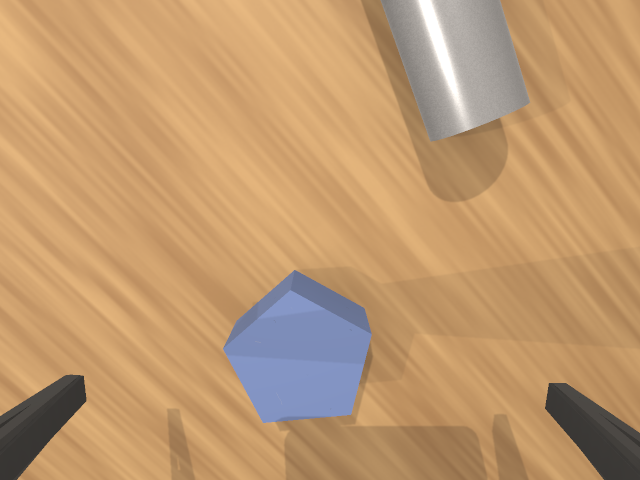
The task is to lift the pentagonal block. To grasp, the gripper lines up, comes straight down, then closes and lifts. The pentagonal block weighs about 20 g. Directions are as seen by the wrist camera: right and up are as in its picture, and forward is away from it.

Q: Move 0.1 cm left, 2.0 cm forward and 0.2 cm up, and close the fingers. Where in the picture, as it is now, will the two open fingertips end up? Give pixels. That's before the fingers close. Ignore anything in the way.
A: (123, 355) and (502, 361)

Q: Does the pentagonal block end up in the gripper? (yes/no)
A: no

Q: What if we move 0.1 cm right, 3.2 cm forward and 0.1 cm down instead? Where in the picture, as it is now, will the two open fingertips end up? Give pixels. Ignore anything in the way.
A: (148, 351) and (490, 357)

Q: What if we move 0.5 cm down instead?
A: (86, 410) and (546, 417)

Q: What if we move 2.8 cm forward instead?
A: (139, 353) and (494, 359)

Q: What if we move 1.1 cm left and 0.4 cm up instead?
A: (35, 370) and (496, 378)

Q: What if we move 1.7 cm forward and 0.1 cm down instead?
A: (122, 368) and (510, 375)

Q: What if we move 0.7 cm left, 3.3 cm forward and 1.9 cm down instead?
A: (125, 409) and (464, 415)
